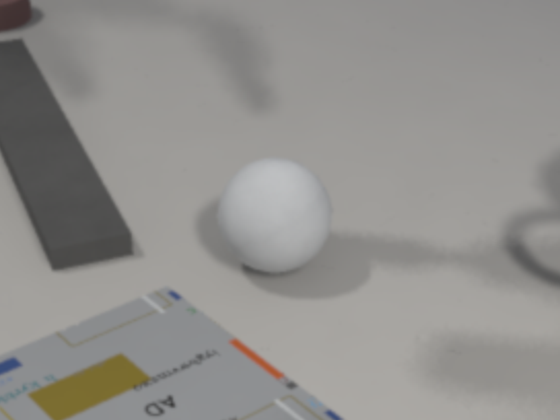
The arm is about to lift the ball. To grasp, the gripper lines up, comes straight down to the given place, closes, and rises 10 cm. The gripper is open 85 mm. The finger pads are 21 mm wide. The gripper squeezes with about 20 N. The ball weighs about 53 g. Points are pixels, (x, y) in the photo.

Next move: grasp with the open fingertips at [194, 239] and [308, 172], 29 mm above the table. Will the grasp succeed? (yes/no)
yes
